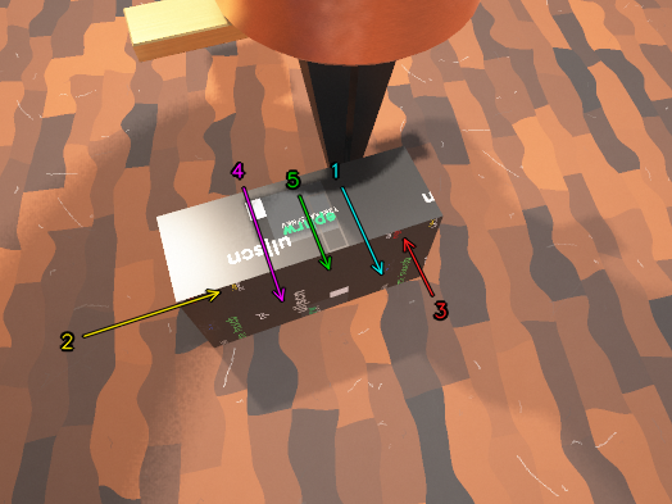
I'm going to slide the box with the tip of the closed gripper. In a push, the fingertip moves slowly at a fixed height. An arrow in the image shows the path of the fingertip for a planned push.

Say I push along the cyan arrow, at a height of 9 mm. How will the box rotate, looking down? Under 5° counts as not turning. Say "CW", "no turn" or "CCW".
CW
